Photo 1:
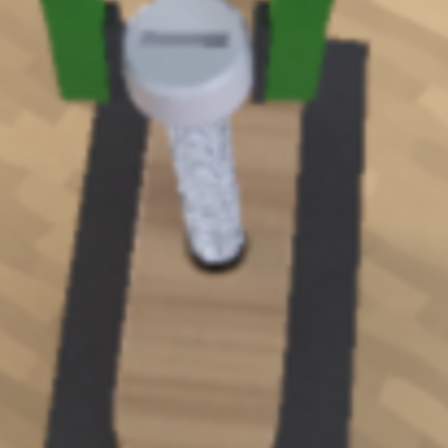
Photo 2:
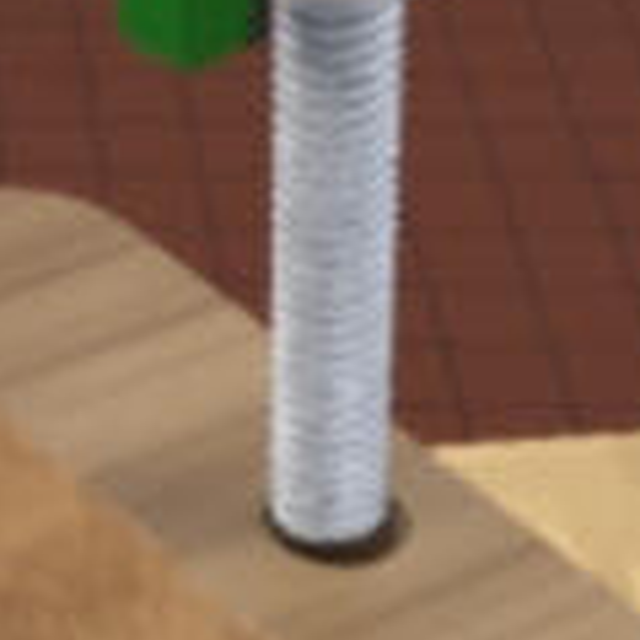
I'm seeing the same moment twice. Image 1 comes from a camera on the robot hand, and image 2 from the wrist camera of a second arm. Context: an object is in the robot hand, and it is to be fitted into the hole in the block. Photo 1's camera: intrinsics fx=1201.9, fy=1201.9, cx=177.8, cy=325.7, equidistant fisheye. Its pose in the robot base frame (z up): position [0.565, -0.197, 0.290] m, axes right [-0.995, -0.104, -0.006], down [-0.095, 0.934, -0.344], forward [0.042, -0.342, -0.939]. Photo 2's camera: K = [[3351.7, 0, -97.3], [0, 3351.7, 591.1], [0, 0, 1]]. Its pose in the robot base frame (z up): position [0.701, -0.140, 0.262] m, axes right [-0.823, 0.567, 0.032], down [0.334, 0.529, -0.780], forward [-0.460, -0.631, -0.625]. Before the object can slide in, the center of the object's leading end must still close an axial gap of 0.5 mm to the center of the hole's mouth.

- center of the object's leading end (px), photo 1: (216, 238)
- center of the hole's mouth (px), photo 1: (215, 245)
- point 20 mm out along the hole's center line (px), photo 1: (219, 186)
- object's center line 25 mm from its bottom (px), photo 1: (202, 155)
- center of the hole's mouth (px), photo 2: (336, 521)
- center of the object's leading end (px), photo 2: (328, 508)
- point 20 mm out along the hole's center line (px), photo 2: (371, 278)
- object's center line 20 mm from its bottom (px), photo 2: (332, 270)
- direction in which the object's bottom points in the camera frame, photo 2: [0.07, 0.76, 0.65]
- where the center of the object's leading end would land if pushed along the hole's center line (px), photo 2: (327, 514)
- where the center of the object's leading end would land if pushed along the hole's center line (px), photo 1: (216, 240)
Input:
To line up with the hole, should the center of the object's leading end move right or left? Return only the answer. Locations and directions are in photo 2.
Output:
right
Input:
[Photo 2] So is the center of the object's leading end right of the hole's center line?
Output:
no
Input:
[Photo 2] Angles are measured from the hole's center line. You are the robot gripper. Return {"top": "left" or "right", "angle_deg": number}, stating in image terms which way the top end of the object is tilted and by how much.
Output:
{"top": "left", "angle_deg": 5}
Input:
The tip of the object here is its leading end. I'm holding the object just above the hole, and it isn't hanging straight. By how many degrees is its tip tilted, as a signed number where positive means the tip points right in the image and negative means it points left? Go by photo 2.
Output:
5°
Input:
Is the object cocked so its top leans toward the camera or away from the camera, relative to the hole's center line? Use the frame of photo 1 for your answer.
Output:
away
